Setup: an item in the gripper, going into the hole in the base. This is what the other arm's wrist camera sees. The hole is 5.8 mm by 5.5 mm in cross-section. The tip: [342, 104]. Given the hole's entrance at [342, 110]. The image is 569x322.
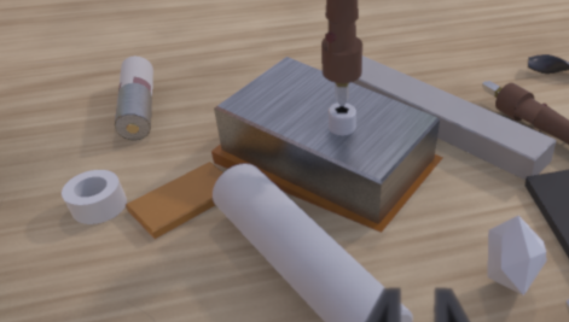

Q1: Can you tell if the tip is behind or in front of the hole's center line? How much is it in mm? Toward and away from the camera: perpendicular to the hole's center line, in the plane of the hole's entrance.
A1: 0.0 mm
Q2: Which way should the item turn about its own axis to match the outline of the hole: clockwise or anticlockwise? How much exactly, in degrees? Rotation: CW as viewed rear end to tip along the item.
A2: Can't tell exactly from this view: probably between 25 degrees clockwise and 8 degrees anticlockwise. A closer look or another angle would help.
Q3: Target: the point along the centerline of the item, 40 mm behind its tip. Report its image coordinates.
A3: [342, 5]
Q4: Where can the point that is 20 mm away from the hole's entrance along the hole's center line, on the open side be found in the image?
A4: [342, 64]
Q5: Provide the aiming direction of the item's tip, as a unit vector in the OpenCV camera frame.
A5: [-0.09, 0.70, 0.71]
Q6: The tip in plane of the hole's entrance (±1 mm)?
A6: no
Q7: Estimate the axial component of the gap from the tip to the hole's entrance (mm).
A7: 2.6 mm
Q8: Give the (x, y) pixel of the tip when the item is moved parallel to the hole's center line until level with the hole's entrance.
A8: [342, 110]
